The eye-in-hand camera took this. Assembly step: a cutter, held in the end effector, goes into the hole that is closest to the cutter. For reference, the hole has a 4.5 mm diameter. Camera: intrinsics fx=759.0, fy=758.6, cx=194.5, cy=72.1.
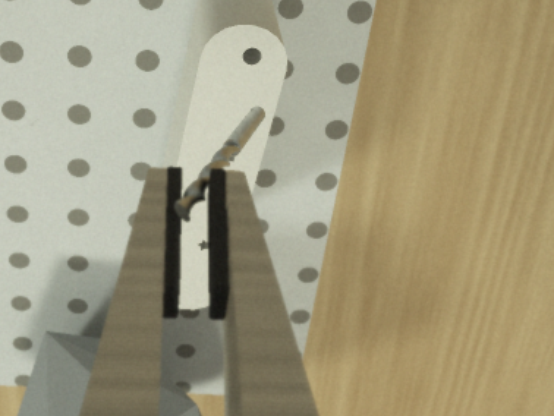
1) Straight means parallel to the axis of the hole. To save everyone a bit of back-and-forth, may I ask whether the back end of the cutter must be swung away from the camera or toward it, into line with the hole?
Away

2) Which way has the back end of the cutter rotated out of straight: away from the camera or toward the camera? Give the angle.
Toward the camera, 19°

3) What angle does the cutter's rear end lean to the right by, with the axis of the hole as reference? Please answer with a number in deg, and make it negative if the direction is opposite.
-13

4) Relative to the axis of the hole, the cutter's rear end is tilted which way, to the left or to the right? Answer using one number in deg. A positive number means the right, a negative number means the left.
-13
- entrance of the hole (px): (252, 56)
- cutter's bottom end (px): (257, 113)
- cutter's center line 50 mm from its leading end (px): (192, 199)
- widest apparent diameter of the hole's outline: 19 px
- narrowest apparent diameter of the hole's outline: 17 px
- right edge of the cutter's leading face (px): (265, 112)
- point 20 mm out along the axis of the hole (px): (259, 99)
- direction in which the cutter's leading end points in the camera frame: [0.27, -0.19, 0.94]
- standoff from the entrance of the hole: 26 mm
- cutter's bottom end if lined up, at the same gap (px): (262, 113)
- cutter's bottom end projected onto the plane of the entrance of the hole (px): (248, 56)
